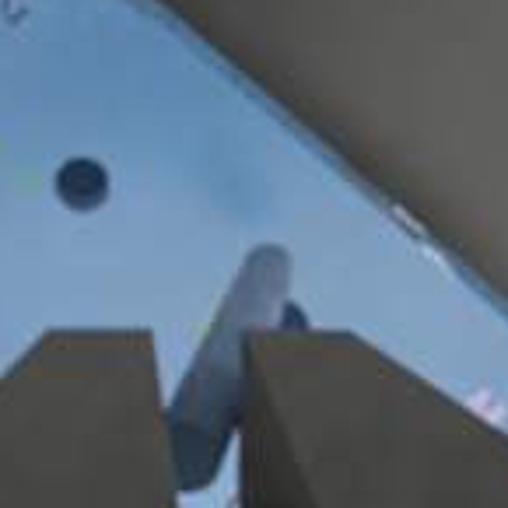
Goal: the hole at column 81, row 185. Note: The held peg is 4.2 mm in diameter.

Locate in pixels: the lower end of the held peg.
(268, 269)

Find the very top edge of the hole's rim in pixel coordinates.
(81, 158)

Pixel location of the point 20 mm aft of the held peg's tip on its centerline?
(233, 347)

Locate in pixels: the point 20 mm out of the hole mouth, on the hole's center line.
(76, 251)

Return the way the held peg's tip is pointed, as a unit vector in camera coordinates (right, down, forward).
[0.21, -0.23, 0.95]

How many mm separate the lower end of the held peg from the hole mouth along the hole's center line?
Can't tell exactly when looking along the axis: roughly 4 to 18 mm. A side view would help.

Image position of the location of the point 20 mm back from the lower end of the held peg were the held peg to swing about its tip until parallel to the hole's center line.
(296, 355)

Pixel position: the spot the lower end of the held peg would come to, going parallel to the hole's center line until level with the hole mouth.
(258, 237)

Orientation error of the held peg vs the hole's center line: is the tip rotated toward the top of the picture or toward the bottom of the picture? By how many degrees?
1° down

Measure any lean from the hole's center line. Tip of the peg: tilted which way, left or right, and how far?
12° to the right

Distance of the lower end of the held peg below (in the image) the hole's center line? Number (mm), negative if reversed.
4.4
